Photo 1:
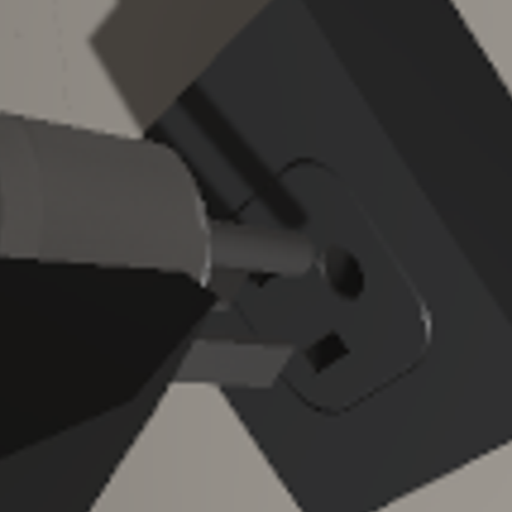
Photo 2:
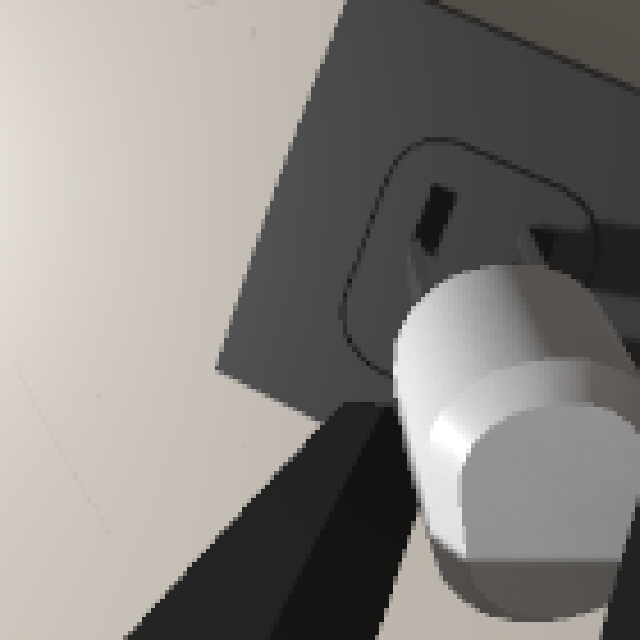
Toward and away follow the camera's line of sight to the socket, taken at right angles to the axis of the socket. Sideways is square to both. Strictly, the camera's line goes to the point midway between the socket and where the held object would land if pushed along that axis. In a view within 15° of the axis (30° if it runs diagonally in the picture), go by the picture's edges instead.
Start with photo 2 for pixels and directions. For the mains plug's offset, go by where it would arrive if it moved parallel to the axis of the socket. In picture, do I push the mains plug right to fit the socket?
No

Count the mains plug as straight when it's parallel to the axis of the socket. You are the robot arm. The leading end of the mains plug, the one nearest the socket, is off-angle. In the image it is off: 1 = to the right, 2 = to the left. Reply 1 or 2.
2

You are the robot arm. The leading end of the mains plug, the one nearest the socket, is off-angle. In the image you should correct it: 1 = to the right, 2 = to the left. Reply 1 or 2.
1

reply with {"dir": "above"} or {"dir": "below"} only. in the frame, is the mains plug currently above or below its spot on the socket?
{"dir": "below"}

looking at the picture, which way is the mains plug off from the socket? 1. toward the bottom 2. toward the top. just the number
1

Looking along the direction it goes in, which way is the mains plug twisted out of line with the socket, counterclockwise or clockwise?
It's twisted 24° counterclockwise out of line.

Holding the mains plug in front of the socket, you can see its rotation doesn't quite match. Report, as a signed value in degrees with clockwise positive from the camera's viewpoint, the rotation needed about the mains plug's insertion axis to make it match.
+24 degrees

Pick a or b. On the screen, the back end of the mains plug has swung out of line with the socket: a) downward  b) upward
a

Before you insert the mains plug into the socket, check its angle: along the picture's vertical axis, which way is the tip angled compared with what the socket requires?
Up

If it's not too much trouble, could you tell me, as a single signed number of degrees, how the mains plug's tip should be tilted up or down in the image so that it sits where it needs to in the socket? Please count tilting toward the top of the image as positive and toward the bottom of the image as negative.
-18°
